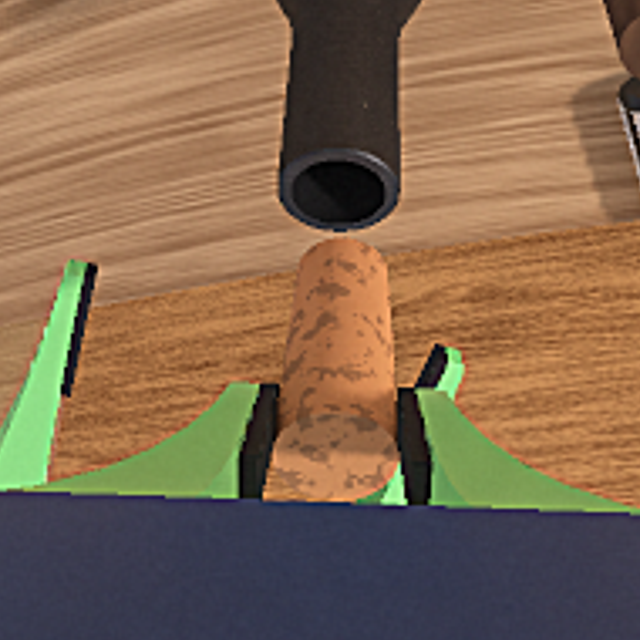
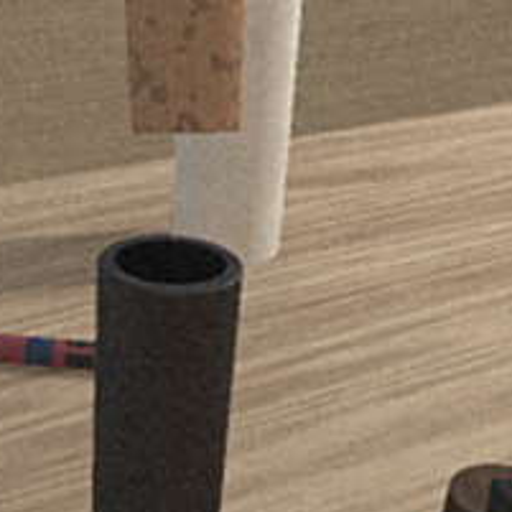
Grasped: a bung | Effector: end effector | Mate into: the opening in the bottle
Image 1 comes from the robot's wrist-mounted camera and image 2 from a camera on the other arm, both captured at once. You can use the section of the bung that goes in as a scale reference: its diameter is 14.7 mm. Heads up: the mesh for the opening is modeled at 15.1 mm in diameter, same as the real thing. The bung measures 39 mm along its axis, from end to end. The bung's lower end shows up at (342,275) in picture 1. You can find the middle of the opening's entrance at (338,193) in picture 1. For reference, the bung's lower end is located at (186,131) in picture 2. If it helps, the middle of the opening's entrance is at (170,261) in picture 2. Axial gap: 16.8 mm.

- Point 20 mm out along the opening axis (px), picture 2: (179,105)
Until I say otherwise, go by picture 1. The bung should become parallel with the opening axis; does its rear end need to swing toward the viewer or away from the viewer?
Away
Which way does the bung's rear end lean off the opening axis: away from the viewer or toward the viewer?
Toward
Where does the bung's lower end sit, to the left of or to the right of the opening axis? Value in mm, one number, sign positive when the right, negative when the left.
1.1
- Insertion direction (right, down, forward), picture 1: [0.03, -0.89, 0.45]
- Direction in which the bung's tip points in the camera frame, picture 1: [0.02, -0.74, 0.67]
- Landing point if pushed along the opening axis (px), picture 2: (178,261)
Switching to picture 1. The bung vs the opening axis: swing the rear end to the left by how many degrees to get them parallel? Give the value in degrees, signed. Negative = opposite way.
0
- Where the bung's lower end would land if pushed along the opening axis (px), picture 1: (345,193)
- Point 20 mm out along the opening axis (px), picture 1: (333,291)
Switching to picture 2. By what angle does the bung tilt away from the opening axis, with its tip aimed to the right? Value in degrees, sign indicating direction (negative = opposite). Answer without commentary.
5
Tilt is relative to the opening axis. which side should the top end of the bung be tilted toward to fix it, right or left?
right
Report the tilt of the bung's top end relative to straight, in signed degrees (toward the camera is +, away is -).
-15°
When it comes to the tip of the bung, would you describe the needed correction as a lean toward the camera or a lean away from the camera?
Away
